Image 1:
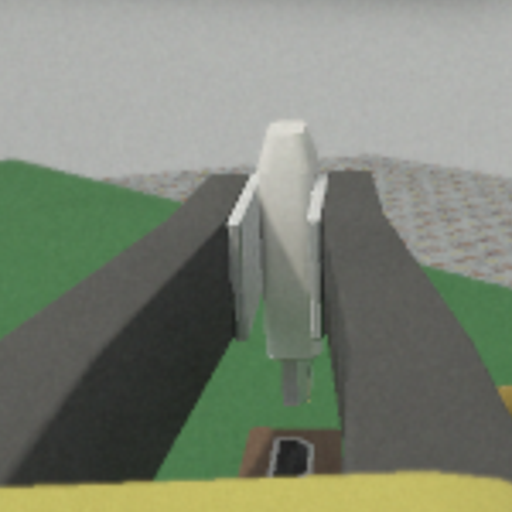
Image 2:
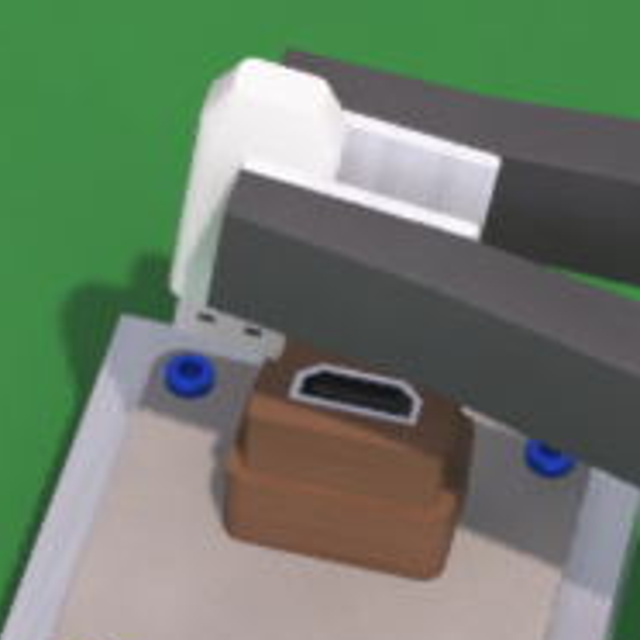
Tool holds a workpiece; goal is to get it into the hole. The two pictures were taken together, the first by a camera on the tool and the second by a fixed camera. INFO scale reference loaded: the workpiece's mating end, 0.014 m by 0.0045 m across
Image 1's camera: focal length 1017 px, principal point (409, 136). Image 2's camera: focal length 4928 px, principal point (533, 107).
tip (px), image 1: (299, 388)
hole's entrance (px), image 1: (292, 458)
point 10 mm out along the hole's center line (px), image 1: (294, 399)
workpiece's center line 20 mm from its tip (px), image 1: (294, 282)
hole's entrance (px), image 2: (357, 392)
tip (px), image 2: (230, 332)
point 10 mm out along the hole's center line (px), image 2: (363, 337)
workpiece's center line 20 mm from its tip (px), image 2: (251, 232)
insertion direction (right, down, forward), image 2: [-0.10, 0.72, 0.69]
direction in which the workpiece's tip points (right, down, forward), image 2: [-0.17, 0.65, 0.74]
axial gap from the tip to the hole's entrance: 5.7 mm
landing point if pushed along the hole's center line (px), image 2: (227, 363)
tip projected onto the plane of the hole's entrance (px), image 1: (298, 418)
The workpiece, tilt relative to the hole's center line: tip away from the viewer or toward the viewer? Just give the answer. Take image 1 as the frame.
away
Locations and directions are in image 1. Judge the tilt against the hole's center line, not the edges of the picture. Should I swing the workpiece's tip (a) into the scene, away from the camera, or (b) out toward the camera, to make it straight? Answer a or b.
b
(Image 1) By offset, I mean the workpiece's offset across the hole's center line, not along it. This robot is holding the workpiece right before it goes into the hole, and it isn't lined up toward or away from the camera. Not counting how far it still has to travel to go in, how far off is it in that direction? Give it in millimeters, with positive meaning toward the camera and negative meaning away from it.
-17.1 mm
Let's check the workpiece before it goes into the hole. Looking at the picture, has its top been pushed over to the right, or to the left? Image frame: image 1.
Left
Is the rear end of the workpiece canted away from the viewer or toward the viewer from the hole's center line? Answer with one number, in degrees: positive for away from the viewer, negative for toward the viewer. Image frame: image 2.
-5
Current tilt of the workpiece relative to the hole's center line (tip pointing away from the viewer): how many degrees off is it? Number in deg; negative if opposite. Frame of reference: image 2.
5
